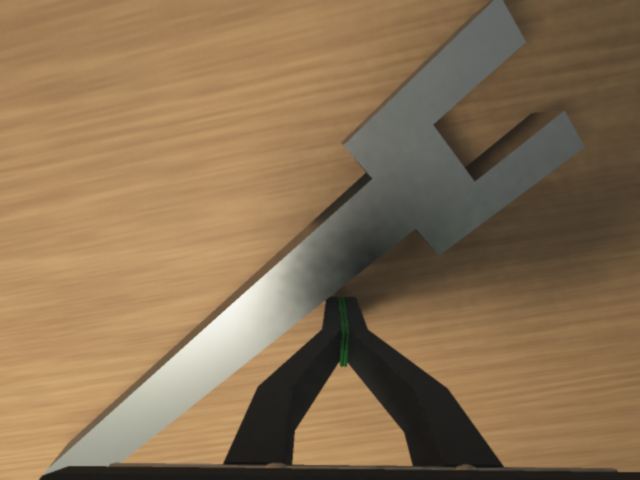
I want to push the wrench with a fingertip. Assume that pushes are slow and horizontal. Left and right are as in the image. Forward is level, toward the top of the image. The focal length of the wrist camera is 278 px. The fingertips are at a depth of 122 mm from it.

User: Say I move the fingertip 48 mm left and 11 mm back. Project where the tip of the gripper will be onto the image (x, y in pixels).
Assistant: (234, 332)

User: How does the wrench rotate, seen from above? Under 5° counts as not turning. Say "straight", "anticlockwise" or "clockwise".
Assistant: straight

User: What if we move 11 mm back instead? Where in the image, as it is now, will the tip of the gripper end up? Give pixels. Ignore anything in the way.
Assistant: (339, 332)

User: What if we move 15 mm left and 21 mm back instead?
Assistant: (307, 349)

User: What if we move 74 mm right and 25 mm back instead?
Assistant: (495, 356)
